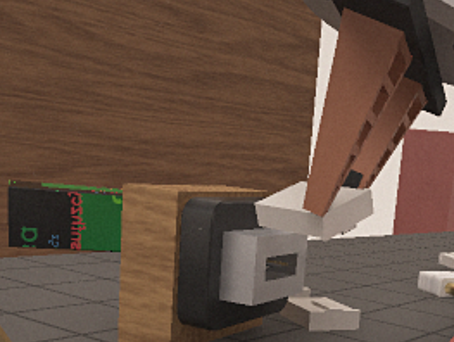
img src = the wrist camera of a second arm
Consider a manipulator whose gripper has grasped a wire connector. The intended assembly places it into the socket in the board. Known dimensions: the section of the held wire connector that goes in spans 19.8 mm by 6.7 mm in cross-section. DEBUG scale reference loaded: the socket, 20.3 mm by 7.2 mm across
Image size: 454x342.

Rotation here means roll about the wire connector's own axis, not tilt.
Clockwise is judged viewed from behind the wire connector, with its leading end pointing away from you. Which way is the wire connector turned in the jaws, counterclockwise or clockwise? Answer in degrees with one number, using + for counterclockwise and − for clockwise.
+29
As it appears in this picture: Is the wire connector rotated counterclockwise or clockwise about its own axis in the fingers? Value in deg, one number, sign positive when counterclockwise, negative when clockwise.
+29
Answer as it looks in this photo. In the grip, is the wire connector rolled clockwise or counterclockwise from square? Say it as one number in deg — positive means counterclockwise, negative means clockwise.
+29
